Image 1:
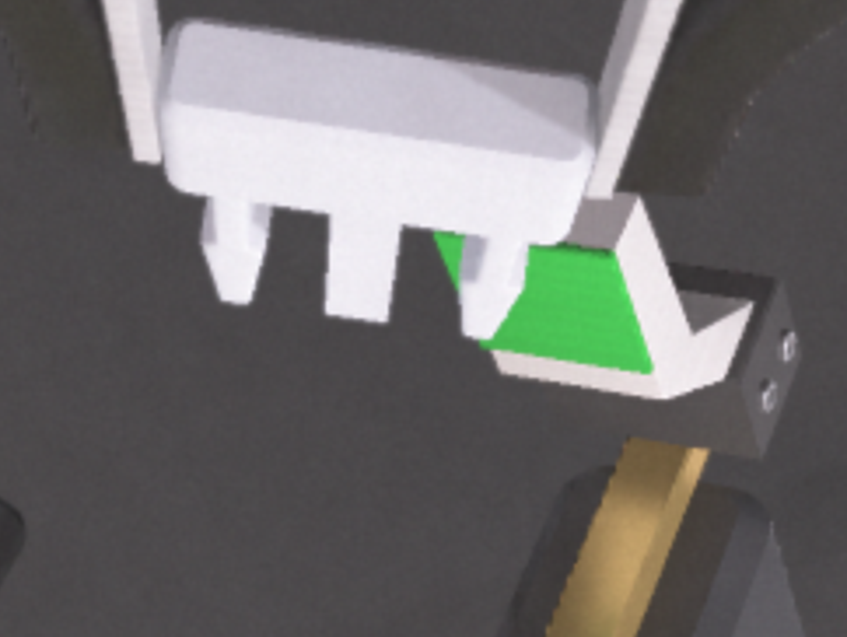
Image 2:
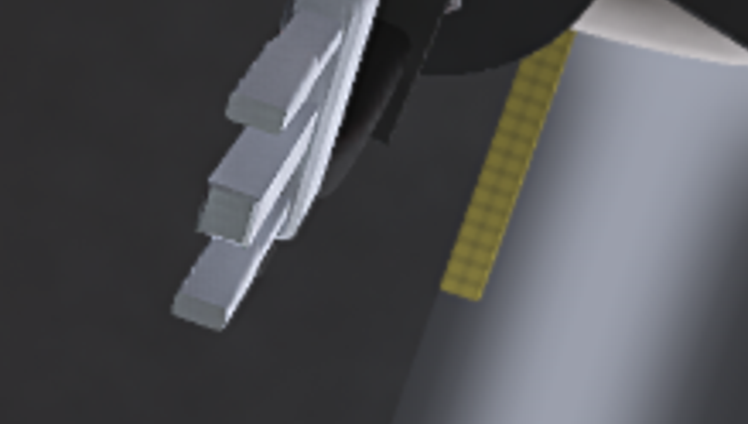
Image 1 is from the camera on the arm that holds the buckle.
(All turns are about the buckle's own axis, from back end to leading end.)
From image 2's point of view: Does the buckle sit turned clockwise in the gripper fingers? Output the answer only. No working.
No
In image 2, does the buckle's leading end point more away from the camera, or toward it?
Toward
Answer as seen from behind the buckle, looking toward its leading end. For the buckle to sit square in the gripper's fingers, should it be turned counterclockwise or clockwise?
Counterclockwise
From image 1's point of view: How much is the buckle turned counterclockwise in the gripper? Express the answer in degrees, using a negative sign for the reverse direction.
-4
